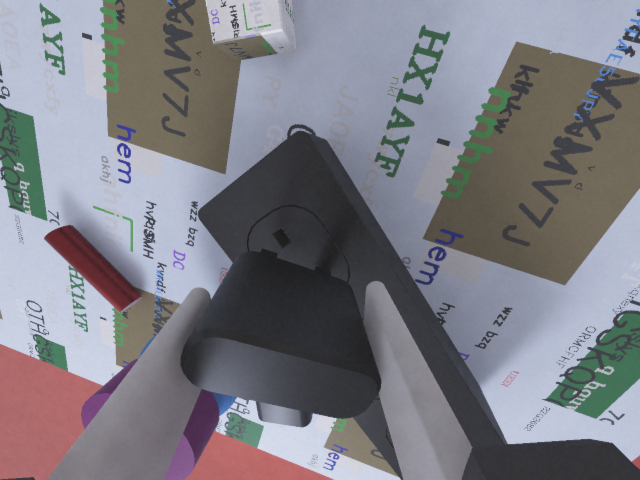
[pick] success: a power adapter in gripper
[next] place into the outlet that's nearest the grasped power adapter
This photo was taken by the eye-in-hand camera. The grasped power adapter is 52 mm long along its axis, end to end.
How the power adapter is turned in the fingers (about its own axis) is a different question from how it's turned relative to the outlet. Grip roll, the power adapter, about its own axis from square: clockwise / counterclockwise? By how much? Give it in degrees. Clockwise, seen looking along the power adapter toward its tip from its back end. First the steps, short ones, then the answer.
Across its tip, its midline runs from (260, 252) to (328, 274)
Square in the fingers, that would run from (259, 264) to (331, 262)
So it's rolled about 23° clockwise
So: Clockwise, 23°
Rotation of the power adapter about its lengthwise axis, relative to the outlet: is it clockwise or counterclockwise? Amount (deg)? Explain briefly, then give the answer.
Across its tip, its midline runs from (260, 252) to (328, 274)
Matched to the outlet, that would run from (272, 236) to (315, 288)
So it's rolled about 33° counterclockwise
So: Counterclockwise, 33°
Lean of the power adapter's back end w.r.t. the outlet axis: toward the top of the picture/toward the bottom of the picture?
Down
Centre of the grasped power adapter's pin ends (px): (295, 263)
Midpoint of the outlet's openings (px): (297, 260)
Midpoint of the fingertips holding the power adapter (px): (291, 313)
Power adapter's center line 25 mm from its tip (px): (292, 302)
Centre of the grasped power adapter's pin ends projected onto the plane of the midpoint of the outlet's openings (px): (297, 260)
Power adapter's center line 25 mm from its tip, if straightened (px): (273, 297)
